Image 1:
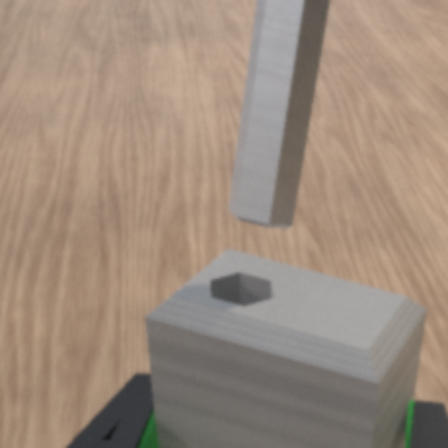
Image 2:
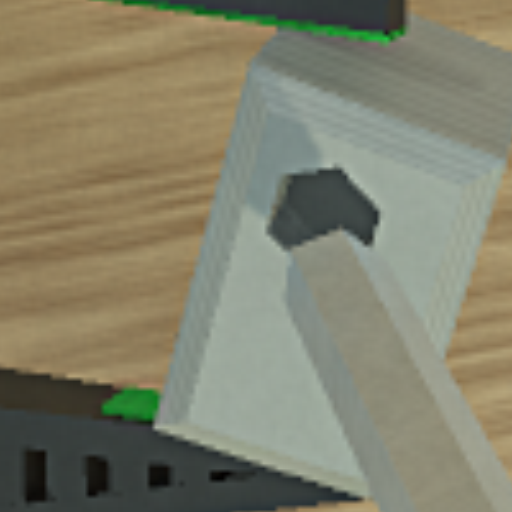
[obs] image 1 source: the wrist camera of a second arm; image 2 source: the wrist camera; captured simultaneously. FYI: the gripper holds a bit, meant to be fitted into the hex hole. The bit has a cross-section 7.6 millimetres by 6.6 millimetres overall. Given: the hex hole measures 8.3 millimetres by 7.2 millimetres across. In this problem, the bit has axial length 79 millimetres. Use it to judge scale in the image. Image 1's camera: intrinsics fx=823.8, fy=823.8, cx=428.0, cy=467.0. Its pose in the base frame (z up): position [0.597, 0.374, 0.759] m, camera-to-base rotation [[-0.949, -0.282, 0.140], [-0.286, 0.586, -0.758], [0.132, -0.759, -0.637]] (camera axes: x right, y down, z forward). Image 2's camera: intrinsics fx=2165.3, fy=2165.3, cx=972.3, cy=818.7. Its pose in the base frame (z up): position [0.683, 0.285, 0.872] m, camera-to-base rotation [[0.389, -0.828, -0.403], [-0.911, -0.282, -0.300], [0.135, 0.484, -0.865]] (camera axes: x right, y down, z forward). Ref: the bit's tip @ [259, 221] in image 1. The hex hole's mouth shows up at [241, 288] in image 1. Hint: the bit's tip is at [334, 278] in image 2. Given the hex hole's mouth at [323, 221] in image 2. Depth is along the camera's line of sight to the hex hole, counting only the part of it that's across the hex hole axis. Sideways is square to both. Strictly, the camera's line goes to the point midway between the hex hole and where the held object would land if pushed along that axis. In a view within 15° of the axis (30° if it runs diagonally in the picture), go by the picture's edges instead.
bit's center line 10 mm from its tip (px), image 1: [273, 130]
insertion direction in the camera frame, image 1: [-0.13, 0.76, 0.64]
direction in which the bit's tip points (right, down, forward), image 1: [-0.23, 0.90, 0.37]
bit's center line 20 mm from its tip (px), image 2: [396, 399]
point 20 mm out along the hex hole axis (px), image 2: [284, 298]
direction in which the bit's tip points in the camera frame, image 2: [-0.41, -0.56, 0.72]
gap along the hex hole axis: 8.0 mm
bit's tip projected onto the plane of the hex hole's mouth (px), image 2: [347, 249]
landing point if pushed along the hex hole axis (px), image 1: [259, 284]
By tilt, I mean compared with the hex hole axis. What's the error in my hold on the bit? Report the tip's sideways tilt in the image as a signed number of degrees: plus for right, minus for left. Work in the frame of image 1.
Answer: -9°
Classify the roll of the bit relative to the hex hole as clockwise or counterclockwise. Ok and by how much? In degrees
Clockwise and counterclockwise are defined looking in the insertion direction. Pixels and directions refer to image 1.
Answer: 9° counterclockwise
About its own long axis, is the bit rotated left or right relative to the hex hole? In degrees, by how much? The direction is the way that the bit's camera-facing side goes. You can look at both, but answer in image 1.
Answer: 9° right
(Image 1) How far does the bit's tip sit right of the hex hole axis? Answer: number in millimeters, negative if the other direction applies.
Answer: 2.1
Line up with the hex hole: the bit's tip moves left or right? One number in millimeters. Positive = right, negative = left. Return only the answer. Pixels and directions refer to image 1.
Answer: -2.1
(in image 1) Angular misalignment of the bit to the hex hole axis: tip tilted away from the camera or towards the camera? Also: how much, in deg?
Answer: 16° towards
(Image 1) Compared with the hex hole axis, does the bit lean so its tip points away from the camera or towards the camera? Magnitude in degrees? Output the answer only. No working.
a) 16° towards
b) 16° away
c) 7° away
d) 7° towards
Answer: a
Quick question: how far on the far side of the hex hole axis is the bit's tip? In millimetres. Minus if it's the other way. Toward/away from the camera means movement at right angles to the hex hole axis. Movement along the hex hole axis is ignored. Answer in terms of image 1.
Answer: 1.3
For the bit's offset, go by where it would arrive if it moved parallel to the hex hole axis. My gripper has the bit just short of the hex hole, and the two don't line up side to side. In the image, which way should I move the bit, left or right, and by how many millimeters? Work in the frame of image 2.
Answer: Left, 2.3 mm
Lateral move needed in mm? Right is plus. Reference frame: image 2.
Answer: -2.3 mm
